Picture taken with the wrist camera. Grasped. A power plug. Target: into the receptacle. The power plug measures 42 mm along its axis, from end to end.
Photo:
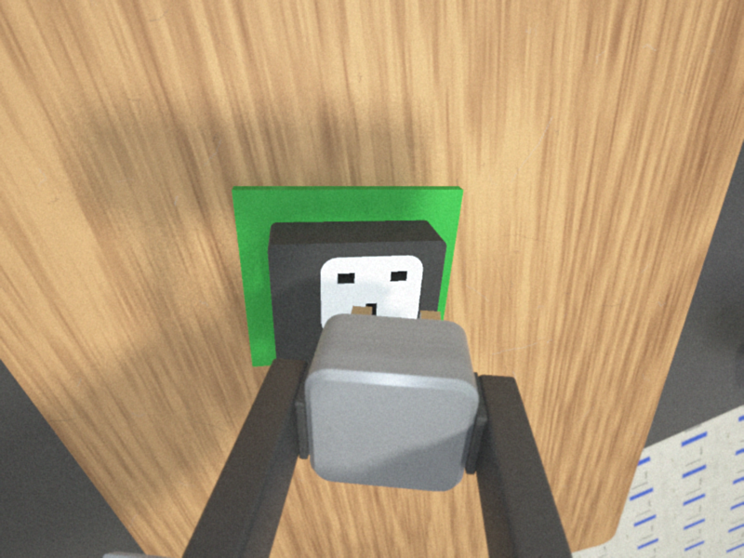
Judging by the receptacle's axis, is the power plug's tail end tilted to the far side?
No

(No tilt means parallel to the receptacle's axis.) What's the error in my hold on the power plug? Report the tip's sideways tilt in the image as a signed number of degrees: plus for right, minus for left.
14.2°

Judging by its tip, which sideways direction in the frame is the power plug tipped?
Right

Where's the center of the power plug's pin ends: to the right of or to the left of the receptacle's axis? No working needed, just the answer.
Right

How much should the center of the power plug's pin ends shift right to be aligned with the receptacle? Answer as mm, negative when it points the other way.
-3

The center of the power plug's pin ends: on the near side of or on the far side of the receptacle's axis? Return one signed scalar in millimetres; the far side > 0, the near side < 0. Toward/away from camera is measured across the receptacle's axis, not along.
-5

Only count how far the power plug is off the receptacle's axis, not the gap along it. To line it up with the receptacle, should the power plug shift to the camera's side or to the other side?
the other side
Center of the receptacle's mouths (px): [371, 297]
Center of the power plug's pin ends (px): [394, 336]
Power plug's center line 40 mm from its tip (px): [388, 432]
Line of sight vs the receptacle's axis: 32.7°
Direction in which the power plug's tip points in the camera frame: [0.08, -0.47, 0.88]
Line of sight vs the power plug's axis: 36.6°
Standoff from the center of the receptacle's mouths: 36 mm
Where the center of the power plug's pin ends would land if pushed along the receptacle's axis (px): [375, 284]
